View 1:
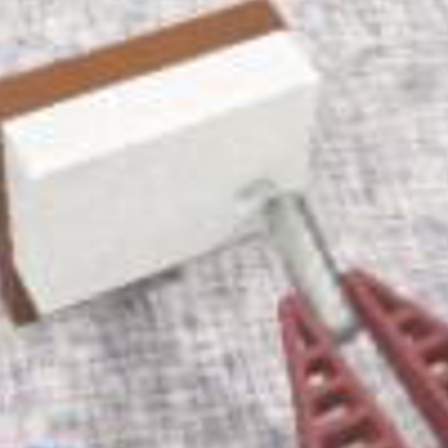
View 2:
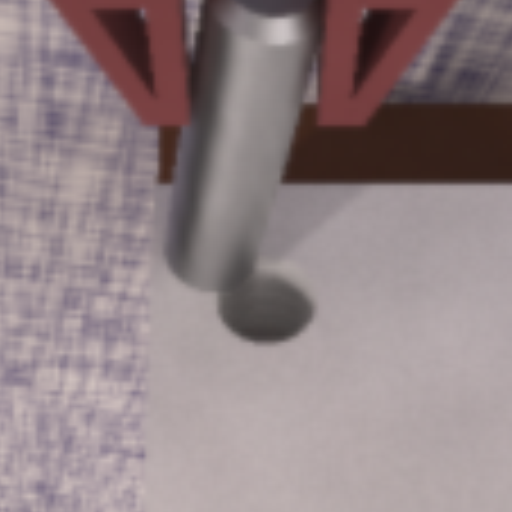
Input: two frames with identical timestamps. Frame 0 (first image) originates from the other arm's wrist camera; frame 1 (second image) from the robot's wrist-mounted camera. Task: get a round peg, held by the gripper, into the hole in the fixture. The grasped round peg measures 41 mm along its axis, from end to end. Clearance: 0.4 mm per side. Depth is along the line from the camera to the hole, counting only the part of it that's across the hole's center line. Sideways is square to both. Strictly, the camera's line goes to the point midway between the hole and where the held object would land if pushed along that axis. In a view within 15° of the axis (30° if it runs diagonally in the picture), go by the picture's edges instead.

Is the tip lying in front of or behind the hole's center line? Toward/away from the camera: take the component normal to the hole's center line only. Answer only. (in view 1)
behind
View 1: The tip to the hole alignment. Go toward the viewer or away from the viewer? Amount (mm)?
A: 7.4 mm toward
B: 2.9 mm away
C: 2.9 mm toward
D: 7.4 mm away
A
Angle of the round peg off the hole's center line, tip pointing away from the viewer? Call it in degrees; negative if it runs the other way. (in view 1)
+4
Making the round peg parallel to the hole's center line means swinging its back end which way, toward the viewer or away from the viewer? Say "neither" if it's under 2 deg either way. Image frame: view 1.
away
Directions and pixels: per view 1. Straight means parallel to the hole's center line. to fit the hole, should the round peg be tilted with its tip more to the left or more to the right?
left
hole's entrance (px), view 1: [255, 195]
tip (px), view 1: [279, 201]
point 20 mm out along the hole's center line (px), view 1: [297, 256]
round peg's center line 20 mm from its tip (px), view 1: [309, 265]
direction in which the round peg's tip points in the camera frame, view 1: [-0.33, -0.74, 0.58]
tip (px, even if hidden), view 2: [209, 258]
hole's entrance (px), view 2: [266, 299]
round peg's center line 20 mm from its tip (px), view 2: [233, 146]
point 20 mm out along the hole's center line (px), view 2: [268, 189]
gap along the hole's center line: 0.8 mm
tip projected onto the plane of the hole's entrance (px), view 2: [209, 262]
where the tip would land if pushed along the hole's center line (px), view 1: [278, 199]
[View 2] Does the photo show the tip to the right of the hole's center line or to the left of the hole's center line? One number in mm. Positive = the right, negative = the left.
-6.5
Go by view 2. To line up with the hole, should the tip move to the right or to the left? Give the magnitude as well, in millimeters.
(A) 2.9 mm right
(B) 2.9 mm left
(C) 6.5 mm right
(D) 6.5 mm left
C
